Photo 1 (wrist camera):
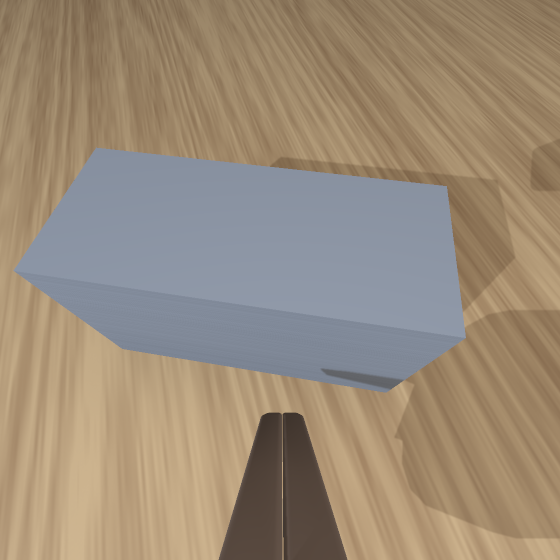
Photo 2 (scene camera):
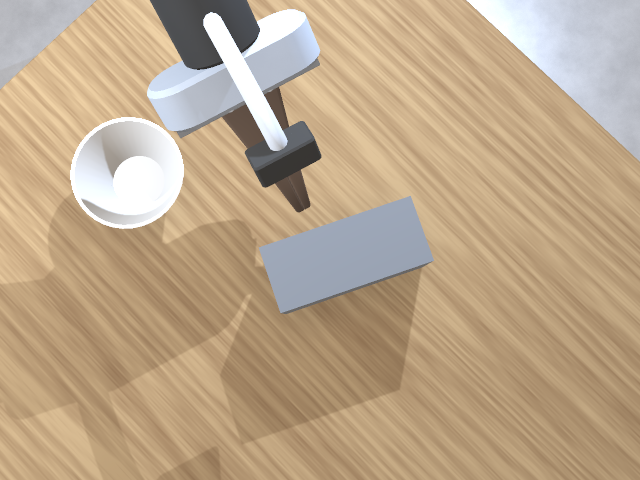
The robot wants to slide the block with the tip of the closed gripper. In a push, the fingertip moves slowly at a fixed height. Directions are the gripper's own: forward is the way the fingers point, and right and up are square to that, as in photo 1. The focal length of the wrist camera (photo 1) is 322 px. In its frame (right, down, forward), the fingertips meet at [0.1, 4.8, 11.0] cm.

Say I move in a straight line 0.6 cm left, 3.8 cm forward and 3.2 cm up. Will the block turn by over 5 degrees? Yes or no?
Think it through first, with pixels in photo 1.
The push goes from [282, 418] to [267, 291].
In photo 1, it goes mostly up.
The center of mass is at [255, 282]. Projected to the push's height, it's at [254, 276].
The push's line passes right of the center of mass.
Pushing up, right of the center of mass, turns it counterclockwise.
Answer: Yes

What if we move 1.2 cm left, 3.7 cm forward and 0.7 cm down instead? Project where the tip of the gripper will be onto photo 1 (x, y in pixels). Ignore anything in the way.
[256, 371]

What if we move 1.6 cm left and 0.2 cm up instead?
[234, 414]

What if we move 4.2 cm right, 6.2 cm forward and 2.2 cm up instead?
[366, 290]

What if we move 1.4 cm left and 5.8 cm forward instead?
[254, 334]

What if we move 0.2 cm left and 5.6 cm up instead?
[273, 261]

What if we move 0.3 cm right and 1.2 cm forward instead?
[290, 395]
